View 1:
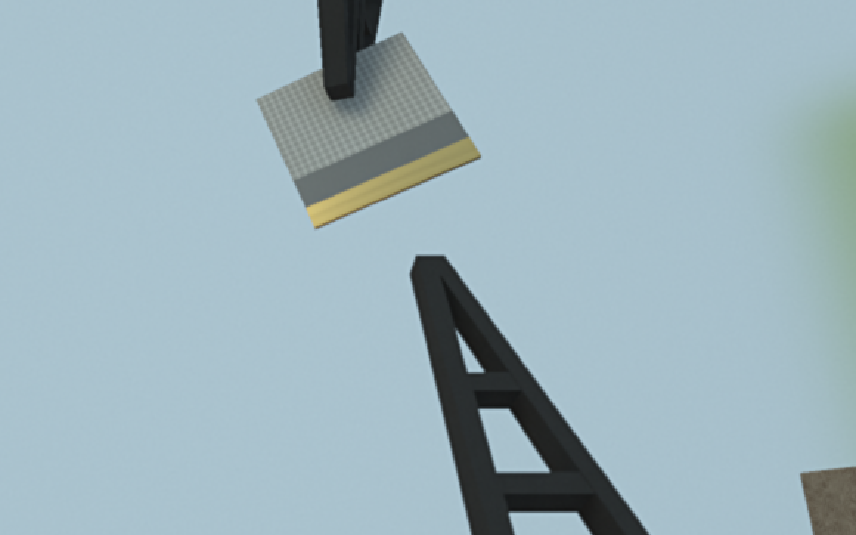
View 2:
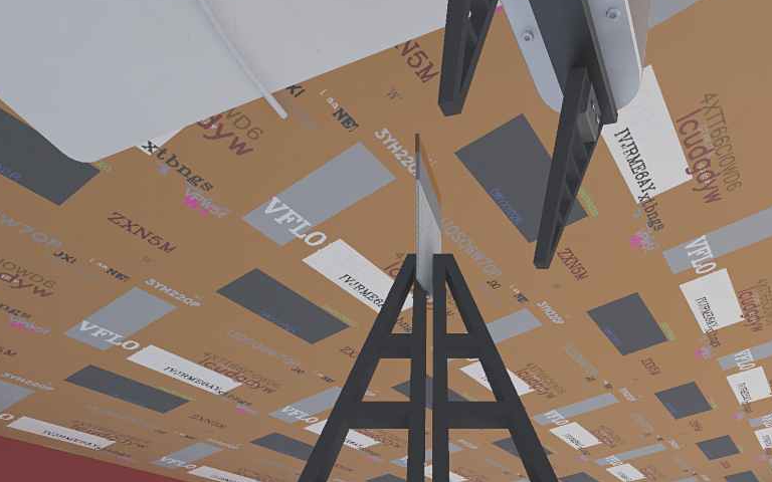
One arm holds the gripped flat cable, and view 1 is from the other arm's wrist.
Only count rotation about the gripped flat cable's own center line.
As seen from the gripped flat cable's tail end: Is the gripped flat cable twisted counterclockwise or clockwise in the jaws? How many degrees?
Counterclockwise, 9 degrees
